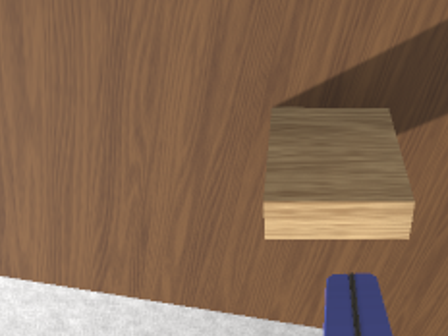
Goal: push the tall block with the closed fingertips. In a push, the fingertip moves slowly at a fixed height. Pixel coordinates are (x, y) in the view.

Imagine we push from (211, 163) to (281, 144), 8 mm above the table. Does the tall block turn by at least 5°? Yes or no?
No
